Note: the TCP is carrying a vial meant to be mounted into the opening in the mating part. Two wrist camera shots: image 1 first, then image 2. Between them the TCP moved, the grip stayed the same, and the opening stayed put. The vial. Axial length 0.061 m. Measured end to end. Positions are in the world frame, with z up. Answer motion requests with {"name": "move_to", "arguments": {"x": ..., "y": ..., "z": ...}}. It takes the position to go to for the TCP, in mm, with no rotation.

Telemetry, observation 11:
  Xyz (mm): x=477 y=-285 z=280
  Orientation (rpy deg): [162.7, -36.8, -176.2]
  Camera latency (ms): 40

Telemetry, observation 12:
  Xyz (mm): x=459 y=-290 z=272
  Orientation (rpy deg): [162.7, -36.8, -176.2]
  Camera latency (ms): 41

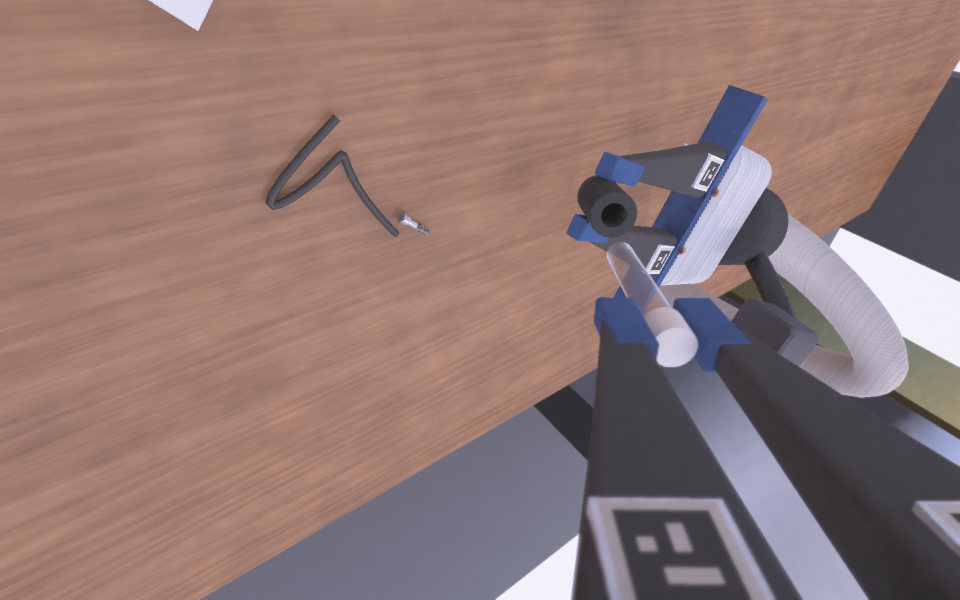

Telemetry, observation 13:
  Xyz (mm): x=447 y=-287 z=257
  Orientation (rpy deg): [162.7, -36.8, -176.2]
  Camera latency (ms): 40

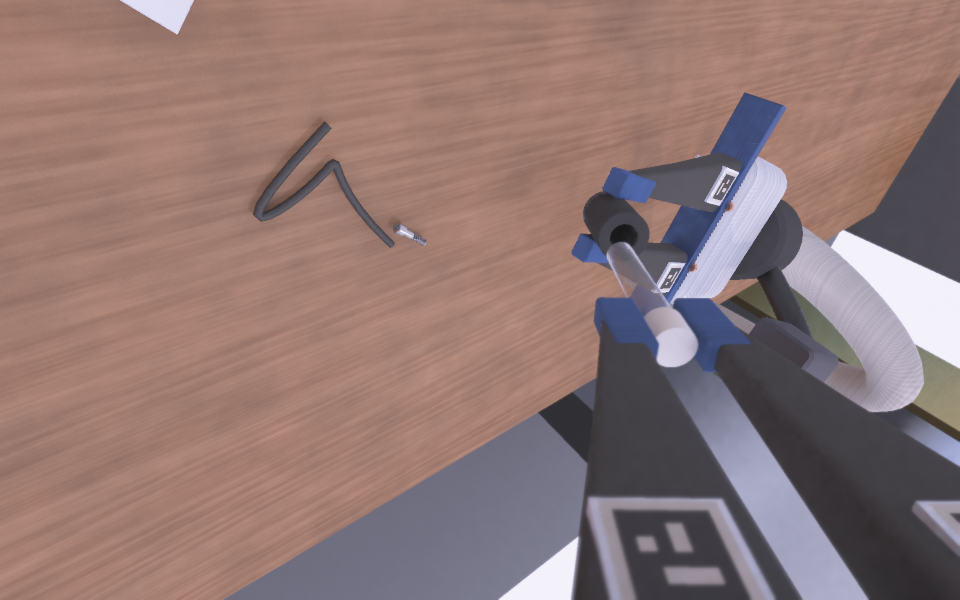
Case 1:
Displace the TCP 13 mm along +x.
{"name": "move_to", "arguments": {"x": 460, "y": -287, "z": 257}}
